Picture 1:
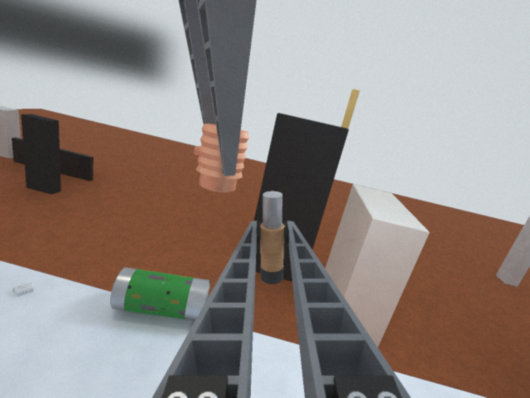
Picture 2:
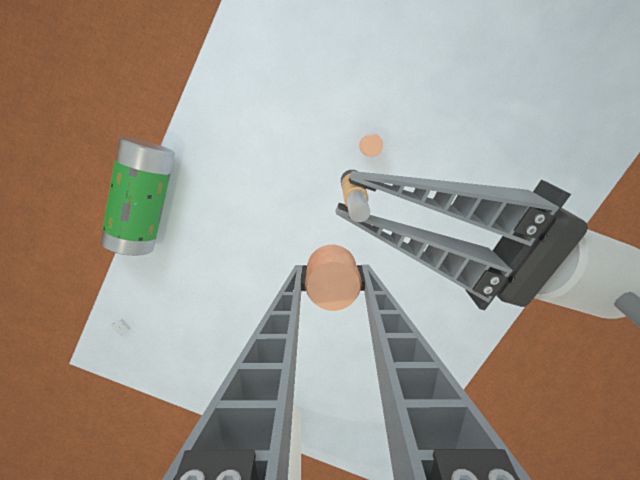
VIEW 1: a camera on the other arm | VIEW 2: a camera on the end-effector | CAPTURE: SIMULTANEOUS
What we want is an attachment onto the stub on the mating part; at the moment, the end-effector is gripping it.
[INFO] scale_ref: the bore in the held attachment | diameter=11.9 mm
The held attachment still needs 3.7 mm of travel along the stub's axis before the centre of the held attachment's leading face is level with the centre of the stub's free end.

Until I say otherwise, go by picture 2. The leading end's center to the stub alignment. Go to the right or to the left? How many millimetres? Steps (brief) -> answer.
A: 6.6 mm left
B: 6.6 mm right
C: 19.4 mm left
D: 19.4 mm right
Leading end at [331, 263], stub at [359, 212]
Gap along the axis ≈ 3.7 mm
Pushed straight on, it lands at [330, 259]
Its miss has a component of 34.8 px to the left
Scale that way ≈ 1.79 px/mm
Offset = 34.8 / 1.79 = 19.4 mm
=> D
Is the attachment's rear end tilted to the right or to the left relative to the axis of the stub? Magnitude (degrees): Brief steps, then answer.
Leading end at [331, 263]
30 mm back along its center line: [333, 283]
If it were straight, that would be at [332, 294]
The difference has a component of 2.3 px to the right
At about 2.04 px/mm, that's 2.3 / 2.04 = 1.1 mm
Its rear end leans asin(1.1 / 30) = 2° that way, so its leading end points to the left
=> Right, 2°
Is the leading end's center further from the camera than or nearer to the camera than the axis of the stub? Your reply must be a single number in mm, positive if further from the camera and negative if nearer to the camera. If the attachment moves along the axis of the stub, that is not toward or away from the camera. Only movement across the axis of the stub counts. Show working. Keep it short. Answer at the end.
Picture 2: leading end at [331, 263], stub at [359, 212]
Picture 1: leading end at [217, 186], stub at [272, 194]
Let g be the gap along the axis, d the offset away from picture 2's camera, and s the offset to the right in picture 2
s ≈ -19.4 mm
In picture 2 it looks 23.8 mm out along the axis: 0.39 g + 0.91 d + 0.12 s = 23.8
In picture 1 it looks 4.4 mm out along the axis: 0.94 g - 0.17 d - 0.29 s = 4.4
Solving: g = 3.6 mm, d = 27.2 mm
=> 27.2
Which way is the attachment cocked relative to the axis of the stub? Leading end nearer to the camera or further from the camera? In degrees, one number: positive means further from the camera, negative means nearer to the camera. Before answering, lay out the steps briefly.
Leading end at [331, 263]
30 mm back along its center line: [333, 283]
If it were straight, that would be at [332, 294]
The difference has a component of 10.4 px nearer to the camera
At about 1.69 px/mm, that's 10.4 / 1.69 = 6.2 mm
Its rear end leans asin(6.2 / 30) = 12° that way, so its leading end points further from the camera
=> 12
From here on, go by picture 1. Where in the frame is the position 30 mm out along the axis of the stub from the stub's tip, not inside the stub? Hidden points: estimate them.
[273, 143]
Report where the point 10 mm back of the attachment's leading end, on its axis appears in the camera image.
[219, 170]
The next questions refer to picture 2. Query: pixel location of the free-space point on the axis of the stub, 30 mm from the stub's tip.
[366, 237]
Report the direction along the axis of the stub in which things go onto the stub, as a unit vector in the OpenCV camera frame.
[0.00, -0.45, 0.89]
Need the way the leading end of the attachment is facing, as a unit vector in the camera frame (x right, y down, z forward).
[0.00, -0.26, 0.97]
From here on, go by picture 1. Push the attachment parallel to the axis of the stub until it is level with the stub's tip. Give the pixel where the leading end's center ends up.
[217, 192]
